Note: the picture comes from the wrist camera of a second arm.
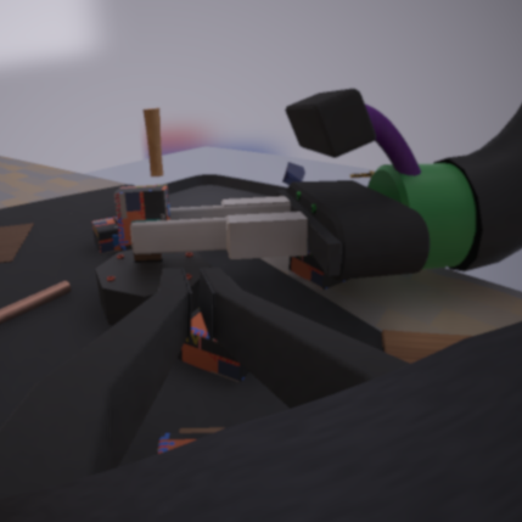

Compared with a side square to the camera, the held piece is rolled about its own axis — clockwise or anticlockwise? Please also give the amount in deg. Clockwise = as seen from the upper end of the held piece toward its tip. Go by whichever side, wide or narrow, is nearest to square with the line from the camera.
9° clockwise

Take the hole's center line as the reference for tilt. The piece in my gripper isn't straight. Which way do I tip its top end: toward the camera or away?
Toward the camera.
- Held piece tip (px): x=148, y=258
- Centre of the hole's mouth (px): x=148, y=260
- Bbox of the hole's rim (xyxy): [134, 258, 162, 262]
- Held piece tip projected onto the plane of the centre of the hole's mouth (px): x=148, y=260
